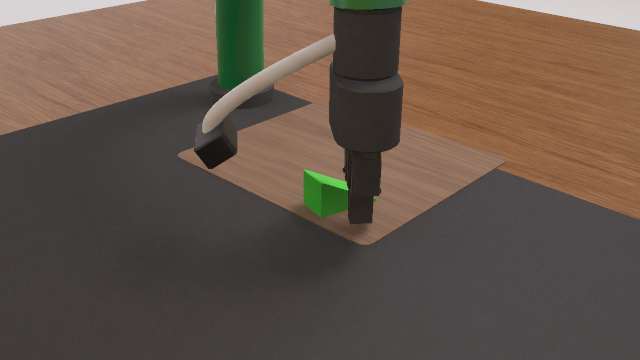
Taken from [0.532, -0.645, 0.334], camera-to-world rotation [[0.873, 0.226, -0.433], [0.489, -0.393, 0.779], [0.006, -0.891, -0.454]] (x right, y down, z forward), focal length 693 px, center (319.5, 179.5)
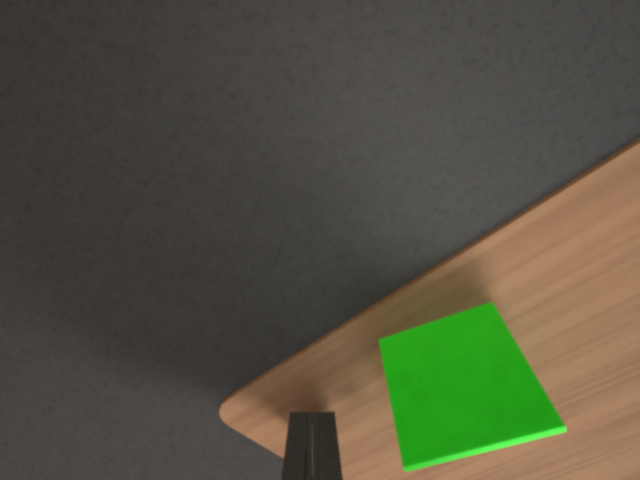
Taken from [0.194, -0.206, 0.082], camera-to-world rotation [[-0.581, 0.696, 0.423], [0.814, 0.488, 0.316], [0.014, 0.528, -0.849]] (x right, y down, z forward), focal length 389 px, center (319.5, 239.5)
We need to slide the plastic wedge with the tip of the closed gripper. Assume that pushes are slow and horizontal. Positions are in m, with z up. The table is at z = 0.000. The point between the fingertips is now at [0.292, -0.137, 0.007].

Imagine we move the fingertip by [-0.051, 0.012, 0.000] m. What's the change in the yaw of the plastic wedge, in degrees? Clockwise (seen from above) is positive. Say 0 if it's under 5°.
37
